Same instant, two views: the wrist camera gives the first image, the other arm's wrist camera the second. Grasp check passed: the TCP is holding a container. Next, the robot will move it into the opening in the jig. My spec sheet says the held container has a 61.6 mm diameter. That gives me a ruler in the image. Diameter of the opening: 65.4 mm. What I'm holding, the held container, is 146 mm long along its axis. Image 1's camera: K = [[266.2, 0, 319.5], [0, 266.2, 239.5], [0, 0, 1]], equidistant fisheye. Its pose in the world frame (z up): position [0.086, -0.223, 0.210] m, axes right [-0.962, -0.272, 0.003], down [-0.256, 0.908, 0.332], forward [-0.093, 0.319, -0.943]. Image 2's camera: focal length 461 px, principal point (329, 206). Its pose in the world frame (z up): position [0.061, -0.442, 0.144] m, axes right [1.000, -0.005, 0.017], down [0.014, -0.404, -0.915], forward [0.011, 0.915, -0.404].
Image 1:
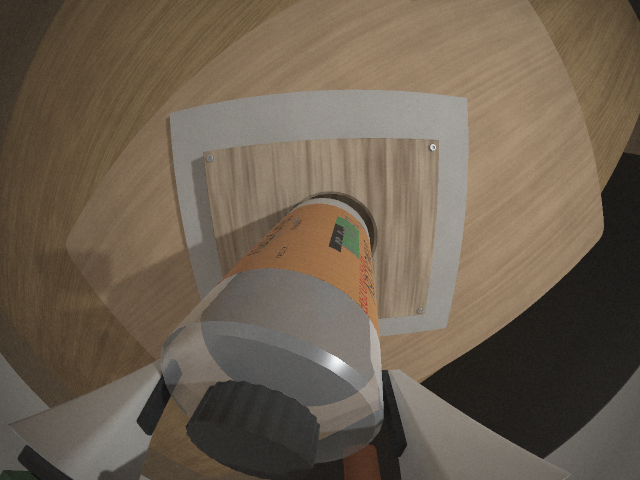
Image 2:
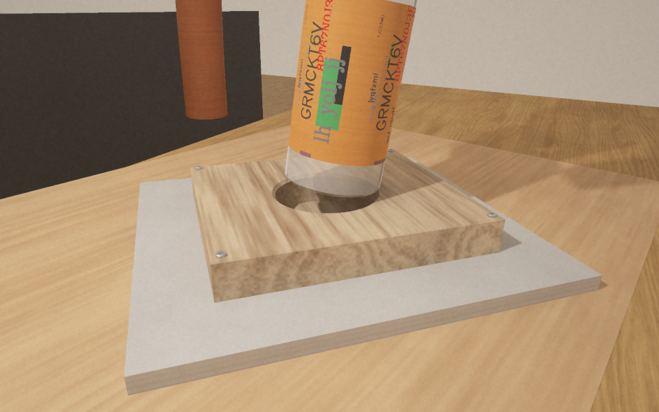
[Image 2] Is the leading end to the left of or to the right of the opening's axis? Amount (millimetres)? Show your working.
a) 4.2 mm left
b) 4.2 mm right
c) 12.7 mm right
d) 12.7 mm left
Leading end at (332, 180), opening at (325, 191)
Gap along the axis ≈ 7.3 mm
Pushed straight in, it lands at (332, 191)
Its miss has a component of 6.4 px right
Scale that way ≈ 1.54 px/mm
Offset = 6.4 / 1.54 = 4.2 mm
=> b
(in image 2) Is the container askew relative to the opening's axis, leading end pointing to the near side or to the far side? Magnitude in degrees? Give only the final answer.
2° to the near side
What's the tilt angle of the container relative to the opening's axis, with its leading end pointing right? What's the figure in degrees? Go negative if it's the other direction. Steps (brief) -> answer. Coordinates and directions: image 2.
Leading end at (332, 180)
50 mm back along its center line: (344, 102)
If it were straight, that would be at (333, 102)
The difference has a component of 11.0 px right
At about 1.66 px/mm, that's 11.0 / 1.66 = 6.6 mm
Its back end leans asin(6.6 / 50) = 8° that way, so its leading end points left
=> -8
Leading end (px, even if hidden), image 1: (324, 241)
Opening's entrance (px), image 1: (329, 239)
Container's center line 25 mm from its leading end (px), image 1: (319, 256)
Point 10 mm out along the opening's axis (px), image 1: (330, 244)
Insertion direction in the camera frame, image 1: [0.00, -0.33, 0.94]
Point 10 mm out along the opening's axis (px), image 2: (325, 176)
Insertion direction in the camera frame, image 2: [-0.02, 0.91, 0.40]
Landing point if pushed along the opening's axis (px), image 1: (324, 238)
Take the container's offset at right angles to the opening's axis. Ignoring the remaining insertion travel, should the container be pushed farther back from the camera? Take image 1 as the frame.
Yes.
